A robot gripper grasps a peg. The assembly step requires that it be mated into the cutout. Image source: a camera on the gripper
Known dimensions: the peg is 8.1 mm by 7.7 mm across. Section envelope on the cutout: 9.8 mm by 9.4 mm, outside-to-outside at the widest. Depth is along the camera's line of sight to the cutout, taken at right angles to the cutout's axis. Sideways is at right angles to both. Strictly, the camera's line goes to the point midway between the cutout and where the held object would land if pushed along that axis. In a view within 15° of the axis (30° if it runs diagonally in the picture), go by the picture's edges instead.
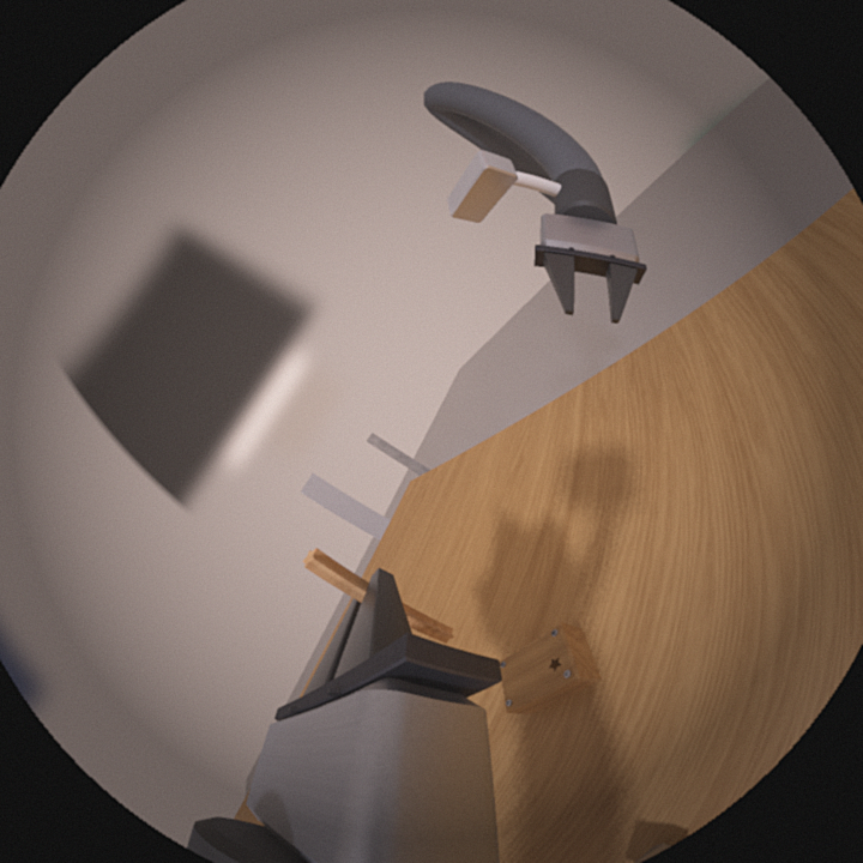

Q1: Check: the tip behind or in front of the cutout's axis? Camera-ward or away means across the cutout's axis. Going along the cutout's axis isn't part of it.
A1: behind

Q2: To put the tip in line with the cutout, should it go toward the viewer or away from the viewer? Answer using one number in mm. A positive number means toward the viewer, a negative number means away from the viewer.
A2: 2.1

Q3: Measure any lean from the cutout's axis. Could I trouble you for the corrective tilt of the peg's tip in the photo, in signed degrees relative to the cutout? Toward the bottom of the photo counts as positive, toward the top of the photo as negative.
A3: -4°

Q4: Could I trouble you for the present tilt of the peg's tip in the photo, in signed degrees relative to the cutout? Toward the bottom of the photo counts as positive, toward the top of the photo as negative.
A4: +4°

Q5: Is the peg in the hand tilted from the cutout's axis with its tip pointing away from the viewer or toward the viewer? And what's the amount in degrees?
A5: away, 16°

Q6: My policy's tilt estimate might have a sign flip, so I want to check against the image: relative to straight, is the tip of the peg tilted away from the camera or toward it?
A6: The tip is tilted away from the camera.

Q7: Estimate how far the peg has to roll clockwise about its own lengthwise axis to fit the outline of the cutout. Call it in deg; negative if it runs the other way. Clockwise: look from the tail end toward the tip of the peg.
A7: 1

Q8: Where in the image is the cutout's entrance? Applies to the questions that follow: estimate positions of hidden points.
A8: (554, 664)

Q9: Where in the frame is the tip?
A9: (448, 635)

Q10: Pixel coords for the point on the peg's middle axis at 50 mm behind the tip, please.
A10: (366, 593)

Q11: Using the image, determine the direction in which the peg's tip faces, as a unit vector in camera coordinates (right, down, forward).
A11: [0.63, 0.69, 0.35]

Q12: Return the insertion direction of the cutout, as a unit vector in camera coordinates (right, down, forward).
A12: [0.82, 0.55, 0.17]

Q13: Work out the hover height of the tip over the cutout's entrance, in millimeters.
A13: 77.9 mm

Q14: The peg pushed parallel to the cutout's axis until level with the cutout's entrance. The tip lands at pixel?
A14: (552, 662)
